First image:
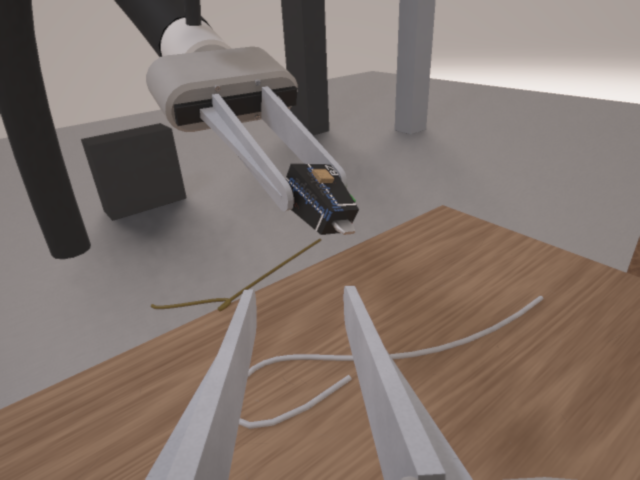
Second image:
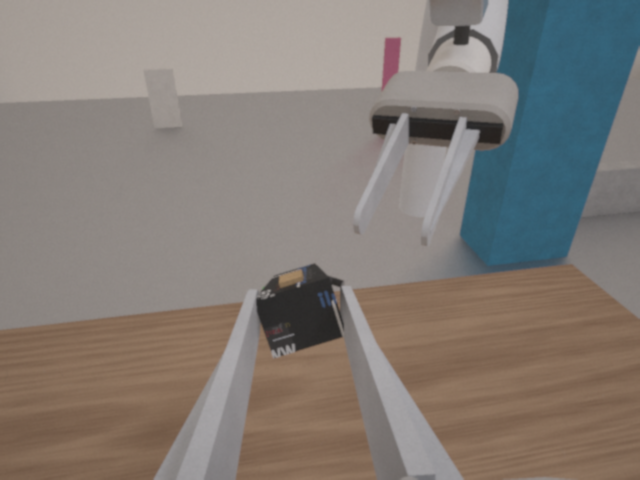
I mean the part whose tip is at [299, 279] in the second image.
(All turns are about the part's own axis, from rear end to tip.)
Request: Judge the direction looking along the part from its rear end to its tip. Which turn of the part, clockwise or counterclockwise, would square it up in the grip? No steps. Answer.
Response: Clockwise
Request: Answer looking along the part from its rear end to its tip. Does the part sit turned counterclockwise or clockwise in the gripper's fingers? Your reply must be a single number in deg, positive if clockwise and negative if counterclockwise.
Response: -16
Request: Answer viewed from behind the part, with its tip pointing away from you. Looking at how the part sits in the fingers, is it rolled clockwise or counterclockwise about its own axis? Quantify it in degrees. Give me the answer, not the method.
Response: Counterclockwise, 16 deg
